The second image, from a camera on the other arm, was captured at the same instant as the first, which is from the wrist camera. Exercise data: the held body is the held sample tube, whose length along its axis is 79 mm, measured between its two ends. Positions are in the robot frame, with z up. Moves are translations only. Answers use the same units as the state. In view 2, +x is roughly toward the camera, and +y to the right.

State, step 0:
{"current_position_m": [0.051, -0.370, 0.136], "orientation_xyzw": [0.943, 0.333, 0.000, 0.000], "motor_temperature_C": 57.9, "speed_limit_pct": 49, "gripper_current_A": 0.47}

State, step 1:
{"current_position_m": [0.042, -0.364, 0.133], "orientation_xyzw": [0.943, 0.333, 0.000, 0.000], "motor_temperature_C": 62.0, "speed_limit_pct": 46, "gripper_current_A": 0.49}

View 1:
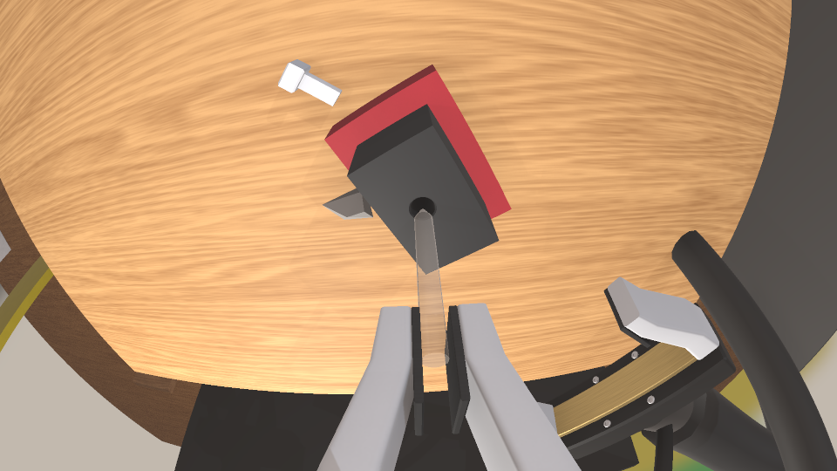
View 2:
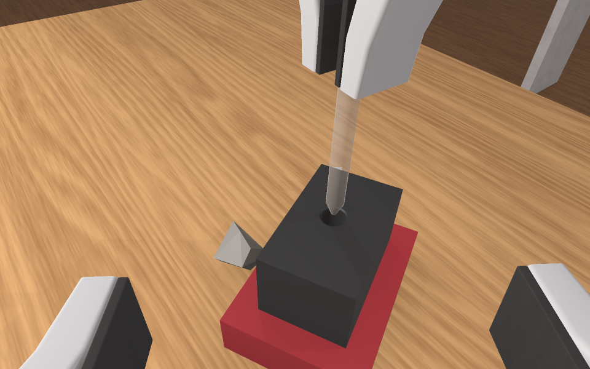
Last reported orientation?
[0.943, 0.333, 0.000, 0.000]
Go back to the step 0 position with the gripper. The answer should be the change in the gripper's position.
[0.009, -0.006, 0.003]
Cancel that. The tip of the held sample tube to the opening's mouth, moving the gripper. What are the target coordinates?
[0.042, -0.364, 0.131]
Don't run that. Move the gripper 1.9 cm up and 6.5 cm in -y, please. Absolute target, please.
[0.042, -0.429, 0.152]
